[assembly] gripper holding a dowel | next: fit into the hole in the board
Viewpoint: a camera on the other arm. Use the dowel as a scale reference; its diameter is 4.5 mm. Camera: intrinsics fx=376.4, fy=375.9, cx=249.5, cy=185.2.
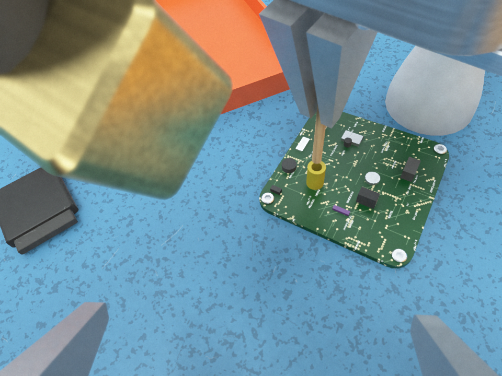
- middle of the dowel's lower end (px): [316, 160]
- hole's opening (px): [316, 166]
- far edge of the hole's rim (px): [317, 162]
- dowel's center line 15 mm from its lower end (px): [319, 136]
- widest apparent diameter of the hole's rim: 11 px
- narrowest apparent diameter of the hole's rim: 8 px
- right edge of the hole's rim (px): [322, 167]
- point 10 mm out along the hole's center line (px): [318, 153]
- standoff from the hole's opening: 6 mm
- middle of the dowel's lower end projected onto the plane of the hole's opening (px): [315, 168]

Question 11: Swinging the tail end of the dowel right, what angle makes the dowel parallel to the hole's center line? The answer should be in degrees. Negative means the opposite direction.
0

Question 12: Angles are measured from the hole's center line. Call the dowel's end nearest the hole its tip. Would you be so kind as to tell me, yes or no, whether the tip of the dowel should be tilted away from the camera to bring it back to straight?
Yes

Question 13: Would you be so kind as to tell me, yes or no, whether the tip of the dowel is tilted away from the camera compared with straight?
No
